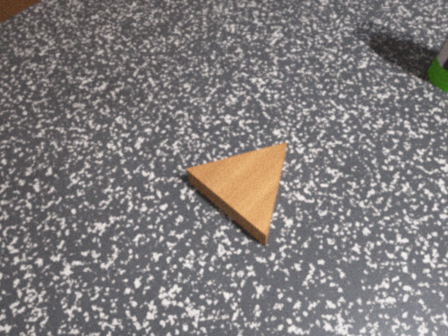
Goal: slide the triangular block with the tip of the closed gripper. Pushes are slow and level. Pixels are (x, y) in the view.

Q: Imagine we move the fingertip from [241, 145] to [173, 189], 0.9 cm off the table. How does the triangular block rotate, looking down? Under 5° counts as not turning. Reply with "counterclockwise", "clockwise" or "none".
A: counterclockwise
